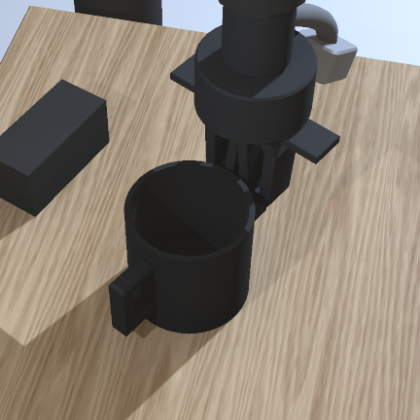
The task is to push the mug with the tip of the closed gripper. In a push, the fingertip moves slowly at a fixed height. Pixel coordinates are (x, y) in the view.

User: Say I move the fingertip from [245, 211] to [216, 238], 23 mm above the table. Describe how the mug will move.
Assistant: It slides along with almost no turn.
